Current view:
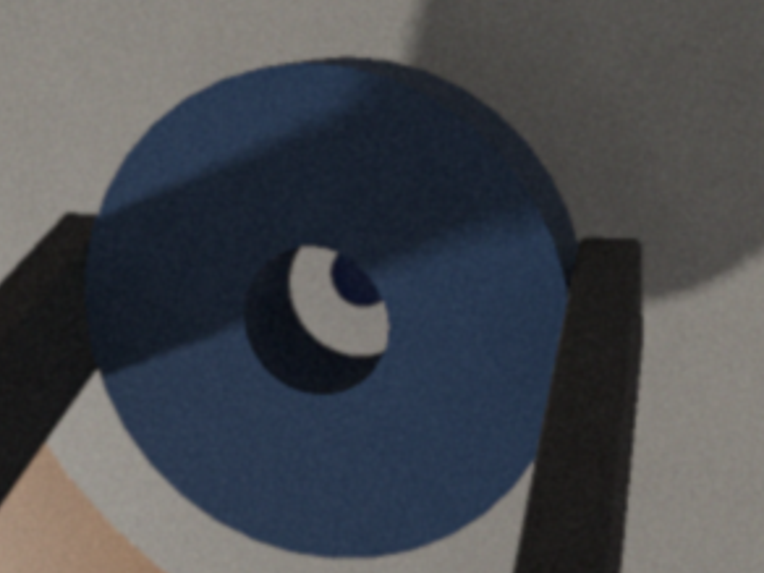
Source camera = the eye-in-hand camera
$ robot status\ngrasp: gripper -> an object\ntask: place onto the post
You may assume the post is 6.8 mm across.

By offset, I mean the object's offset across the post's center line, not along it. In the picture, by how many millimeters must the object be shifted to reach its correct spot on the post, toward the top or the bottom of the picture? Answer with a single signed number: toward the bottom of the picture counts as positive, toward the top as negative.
-0.9 mm
